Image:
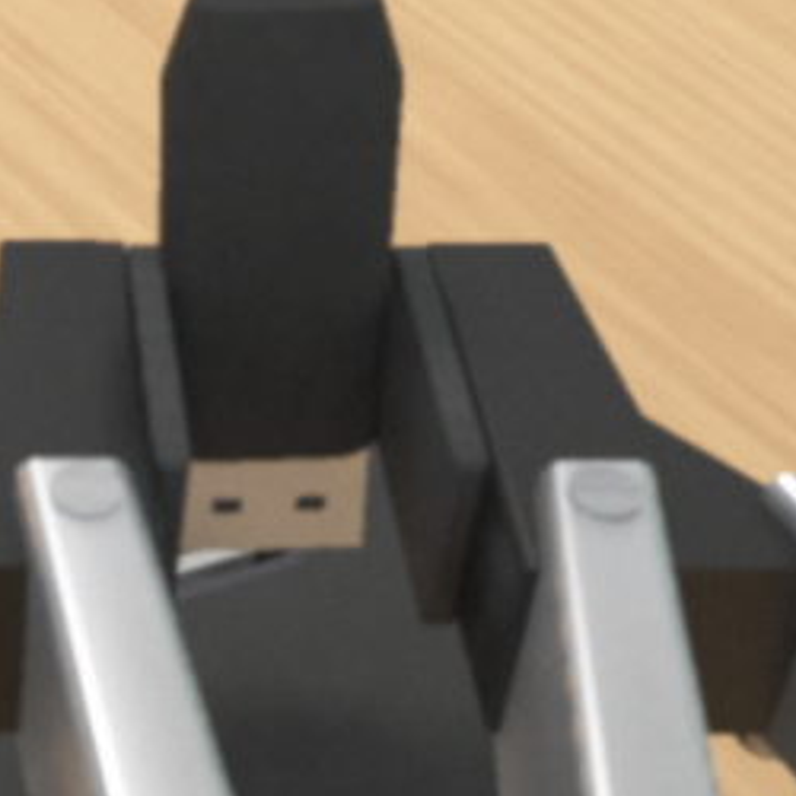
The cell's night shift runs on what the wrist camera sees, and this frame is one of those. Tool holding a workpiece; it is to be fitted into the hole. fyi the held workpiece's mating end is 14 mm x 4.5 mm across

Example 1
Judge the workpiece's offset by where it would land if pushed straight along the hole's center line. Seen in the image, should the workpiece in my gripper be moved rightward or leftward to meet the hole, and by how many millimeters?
Leftward, 5 mm
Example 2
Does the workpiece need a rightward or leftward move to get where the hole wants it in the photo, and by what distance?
Leftward, 5 mm
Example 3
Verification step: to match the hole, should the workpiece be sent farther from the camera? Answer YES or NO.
YES
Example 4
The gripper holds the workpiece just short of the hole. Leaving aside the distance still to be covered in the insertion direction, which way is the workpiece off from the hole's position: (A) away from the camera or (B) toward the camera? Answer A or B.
B
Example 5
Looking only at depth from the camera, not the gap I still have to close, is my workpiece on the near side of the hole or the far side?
It's on the near side.
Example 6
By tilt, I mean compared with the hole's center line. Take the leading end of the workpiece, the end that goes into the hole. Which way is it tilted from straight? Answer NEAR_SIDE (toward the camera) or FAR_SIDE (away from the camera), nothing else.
NEAR_SIDE
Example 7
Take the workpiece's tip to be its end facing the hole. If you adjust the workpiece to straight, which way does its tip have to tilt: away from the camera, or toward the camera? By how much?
Away from the camera, 14.7 degrees
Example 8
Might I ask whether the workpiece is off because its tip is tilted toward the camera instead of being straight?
Yes
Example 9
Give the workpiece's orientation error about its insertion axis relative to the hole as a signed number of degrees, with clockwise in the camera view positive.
22.4°
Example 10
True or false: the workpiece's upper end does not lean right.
true
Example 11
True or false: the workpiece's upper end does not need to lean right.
false
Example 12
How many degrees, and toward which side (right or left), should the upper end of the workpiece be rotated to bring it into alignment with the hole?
12.1° to the right
